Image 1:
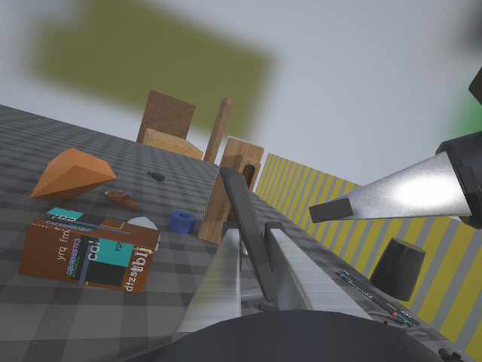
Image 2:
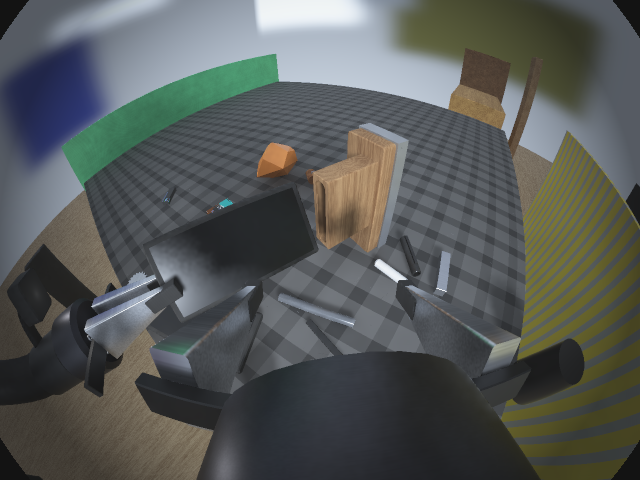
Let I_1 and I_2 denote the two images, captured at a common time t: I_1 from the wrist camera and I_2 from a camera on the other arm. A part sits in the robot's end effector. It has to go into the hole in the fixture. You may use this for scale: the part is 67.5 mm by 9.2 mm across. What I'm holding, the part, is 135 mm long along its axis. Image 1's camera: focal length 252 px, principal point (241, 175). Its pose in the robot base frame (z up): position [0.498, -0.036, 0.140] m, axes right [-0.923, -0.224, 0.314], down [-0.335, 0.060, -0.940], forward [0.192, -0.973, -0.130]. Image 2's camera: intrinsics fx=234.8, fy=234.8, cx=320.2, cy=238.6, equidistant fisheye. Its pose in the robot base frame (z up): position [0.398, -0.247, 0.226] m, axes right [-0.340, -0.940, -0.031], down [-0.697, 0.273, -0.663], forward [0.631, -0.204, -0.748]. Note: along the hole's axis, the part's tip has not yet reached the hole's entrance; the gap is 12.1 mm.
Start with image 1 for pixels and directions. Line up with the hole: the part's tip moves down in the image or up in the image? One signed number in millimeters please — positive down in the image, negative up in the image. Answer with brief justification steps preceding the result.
Tip at (233, 198), hole at (240, 196)
Gap along the axis ≈ 12.1 mm
Pushed straight in, it lands at (233, 195)
Its miss has a component of 0.7 px up in the image
Scale that way ≈ 0.92 px/mm
Offset = 0.7 / 0.92 = 0.8 mm
=> 0.8
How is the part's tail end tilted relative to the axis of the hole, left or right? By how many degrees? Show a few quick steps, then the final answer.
Tip at (233, 198)
50 mm back along its center line: (237, 207)
If it were straight, that would be at (233, 212)
The difference has a component of 4.4 px right
At about 1.22 px/mm, that's 4.4 / 1.22 = 3.6 mm
Its tail end leans asin(3.6 / 50) = 4° that way, so its tip points left
=> Right, 4 degrees
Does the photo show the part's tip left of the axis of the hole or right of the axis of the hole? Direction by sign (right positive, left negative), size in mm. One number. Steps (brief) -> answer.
Tip at (233, 198), hole at (240, 196)
Gap along the axis ≈ 12.1 mm
Pushed straight in, it lands at (233, 195)
Its miss has a component of 7.2 px left
Scale that way ≈ 0.94 px/mm
Offset = 7.2 / 0.94 = 7.7 mm
=> -7.7
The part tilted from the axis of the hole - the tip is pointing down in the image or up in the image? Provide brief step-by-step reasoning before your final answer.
Tip at (233, 198)
50 mm back along its center line: (237, 207)
If it were straight, that would be at (233, 212)
The difference has a component of 5.4 px up in the image
At about 1.18 px/mm, that's 5.4 / 1.18 = 4.6 mm
Its tail end leans asin(4.6 / 50) = 5° that way, so its tip points down in the image
=> Down
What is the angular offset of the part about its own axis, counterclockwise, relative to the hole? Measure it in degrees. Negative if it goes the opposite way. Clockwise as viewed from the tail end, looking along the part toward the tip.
36
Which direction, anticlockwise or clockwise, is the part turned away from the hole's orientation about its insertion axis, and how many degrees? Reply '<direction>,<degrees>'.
anticlockwise,36
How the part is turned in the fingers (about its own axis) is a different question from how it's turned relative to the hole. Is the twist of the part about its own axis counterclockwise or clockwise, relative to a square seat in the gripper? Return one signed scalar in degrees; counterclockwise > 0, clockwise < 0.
18
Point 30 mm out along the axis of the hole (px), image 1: (241, 203)
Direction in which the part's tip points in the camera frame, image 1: [-0.11, -0.06, 0.99]
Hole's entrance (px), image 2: (321, 214)
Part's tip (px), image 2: (305, 217)
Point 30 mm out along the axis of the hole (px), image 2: (292, 229)
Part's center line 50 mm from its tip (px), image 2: (255, 239)
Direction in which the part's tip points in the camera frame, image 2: [0.78, -0.40, 0.47]
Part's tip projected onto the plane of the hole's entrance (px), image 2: (316, 211)
